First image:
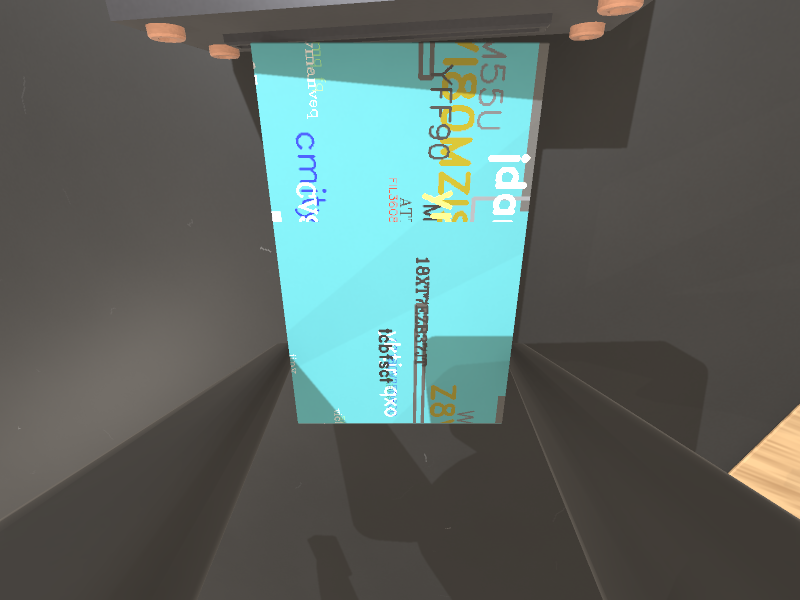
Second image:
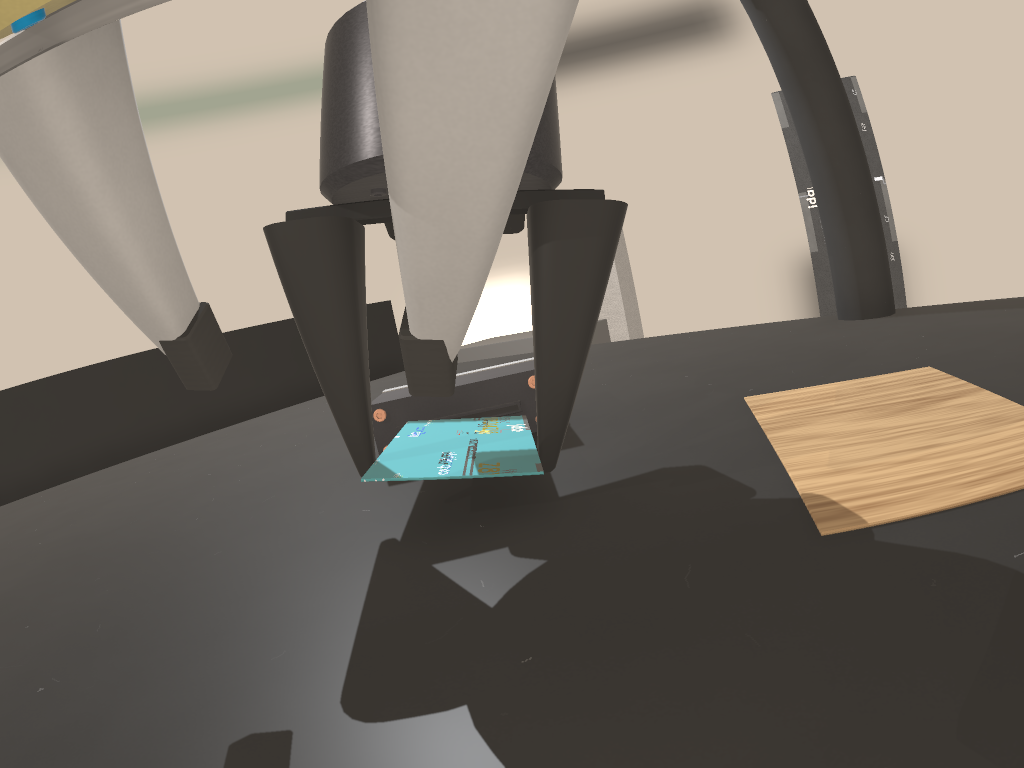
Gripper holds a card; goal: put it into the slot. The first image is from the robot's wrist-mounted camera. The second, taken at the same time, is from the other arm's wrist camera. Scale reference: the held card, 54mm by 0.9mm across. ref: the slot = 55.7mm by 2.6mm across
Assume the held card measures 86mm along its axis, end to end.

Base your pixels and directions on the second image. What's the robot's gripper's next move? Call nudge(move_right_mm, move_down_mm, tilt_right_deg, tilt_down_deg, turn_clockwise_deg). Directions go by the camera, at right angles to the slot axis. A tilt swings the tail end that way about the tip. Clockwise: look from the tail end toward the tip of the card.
nudge(-3.6, 0.4, 1, 0, -9)
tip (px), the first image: (400, 42)
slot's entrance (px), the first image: (380, 39)
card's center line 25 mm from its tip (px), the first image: (400, 185)
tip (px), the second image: (466, 419)
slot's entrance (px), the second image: (458, 419)
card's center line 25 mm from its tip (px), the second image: (463, 431)
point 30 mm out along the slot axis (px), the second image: (455, 435)
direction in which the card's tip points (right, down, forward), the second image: [-0.03, -0.14, 0.99]
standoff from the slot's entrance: 0.7 mm
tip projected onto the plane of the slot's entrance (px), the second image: (466, 419)
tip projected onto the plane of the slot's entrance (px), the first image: (399, 38)
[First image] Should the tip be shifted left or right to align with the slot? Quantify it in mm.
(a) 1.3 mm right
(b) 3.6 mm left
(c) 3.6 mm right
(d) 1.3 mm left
b
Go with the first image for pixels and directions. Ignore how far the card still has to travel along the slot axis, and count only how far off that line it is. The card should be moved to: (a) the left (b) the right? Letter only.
a
